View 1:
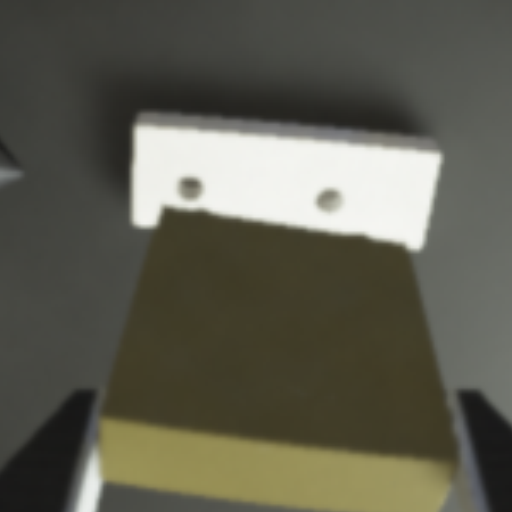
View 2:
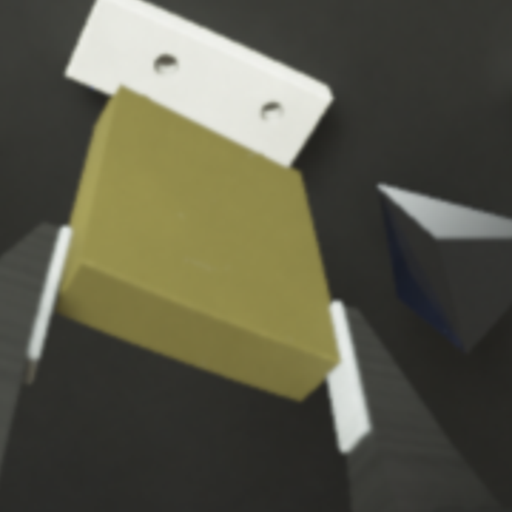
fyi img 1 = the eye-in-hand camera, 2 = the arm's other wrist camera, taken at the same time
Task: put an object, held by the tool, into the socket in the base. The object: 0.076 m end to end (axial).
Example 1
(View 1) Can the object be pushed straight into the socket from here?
No. Twist the object 4° counterclockwise, as seen from its rear end. Move the object 5.2 mm left and 3.6 mm away from the camera. Then push it straight in.
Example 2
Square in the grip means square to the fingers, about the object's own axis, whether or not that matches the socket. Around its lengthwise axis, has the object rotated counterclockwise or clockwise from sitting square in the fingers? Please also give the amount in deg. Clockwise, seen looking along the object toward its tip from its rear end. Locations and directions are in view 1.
10° clockwise
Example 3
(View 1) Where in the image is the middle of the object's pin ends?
(280, 231)
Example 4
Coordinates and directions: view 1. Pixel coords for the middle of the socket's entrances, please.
(259, 194)
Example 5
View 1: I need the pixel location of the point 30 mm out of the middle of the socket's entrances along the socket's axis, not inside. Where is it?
(257, 253)
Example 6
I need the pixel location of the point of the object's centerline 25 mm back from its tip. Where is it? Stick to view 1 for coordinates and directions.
(279, 290)
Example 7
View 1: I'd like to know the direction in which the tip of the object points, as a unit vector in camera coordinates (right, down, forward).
[0.01, -0.49, 0.87]
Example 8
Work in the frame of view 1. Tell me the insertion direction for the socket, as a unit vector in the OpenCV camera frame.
[0.00, -0.49, 0.87]
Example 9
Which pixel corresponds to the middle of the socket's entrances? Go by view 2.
(220, 89)
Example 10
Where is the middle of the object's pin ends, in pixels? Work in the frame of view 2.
(200, 133)
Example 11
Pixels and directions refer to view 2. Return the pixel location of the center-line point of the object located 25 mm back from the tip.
(200, 184)
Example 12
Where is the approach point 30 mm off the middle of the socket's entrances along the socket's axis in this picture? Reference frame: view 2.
(222, 136)
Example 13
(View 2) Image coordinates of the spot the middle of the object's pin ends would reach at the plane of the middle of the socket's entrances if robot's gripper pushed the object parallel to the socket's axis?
(200, 93)
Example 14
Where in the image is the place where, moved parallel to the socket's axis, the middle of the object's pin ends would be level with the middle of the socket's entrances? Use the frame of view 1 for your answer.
(280, 182)
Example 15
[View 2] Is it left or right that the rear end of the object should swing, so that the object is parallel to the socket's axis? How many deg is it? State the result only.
0°
